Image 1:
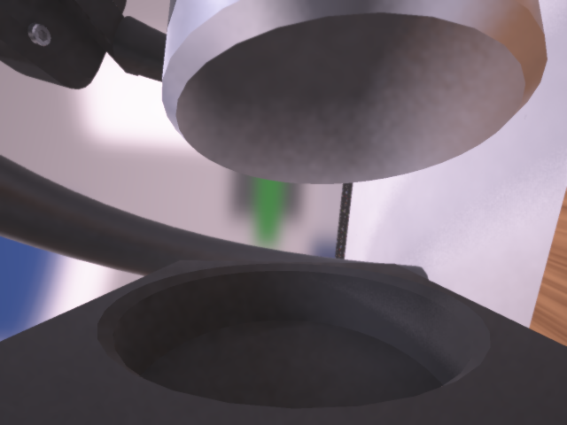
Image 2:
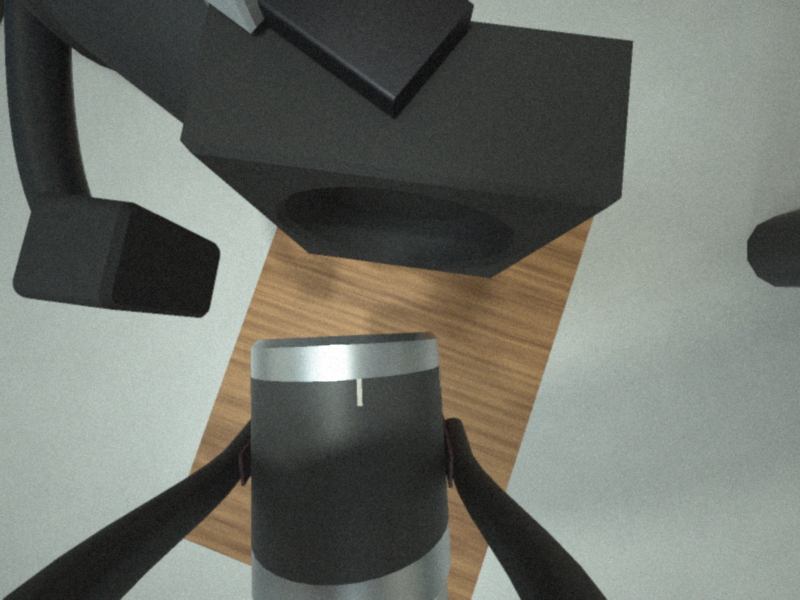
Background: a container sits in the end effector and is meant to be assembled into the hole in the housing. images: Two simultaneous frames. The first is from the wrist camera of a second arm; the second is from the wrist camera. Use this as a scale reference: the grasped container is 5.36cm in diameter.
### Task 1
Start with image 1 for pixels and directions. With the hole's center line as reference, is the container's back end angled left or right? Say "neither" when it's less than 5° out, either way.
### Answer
neither
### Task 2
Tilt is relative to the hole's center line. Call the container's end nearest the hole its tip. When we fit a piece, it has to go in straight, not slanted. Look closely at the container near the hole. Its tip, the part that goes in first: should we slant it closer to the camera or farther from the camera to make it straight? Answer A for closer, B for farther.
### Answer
B
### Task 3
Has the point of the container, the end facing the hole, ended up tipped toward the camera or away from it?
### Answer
Toward the camera
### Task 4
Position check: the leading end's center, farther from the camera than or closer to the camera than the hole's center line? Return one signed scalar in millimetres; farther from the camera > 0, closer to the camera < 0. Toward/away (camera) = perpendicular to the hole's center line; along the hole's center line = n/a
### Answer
-11
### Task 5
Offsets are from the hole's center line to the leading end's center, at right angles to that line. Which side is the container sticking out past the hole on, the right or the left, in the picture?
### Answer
right
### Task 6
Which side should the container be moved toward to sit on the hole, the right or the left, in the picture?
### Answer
left
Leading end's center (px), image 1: (332, 143)
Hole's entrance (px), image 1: (290, 293)
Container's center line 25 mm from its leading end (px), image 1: (330, 17)
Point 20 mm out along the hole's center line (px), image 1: (291, 199)
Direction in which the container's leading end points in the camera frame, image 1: [-0.02, 0.98, -0.18]
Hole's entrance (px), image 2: (398, 240)
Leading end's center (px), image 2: (348, 335)
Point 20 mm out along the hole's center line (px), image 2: (388, 309)
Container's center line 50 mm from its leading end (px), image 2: (353, 511)
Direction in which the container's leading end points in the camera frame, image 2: [-0.05, -0.99, 0.10]
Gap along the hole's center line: 29 mm
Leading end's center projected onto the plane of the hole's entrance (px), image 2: (362, 241)
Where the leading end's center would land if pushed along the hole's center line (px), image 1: (329, 314)
